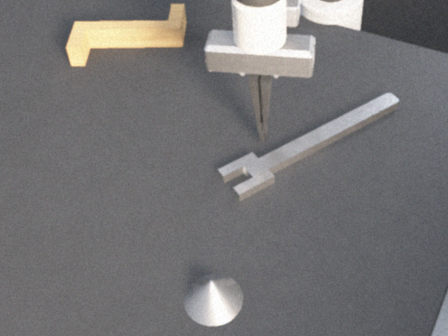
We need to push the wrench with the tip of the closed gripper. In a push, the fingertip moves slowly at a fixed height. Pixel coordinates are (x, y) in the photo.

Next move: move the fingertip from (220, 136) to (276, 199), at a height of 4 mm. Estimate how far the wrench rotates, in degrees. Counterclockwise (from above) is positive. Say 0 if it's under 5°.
28
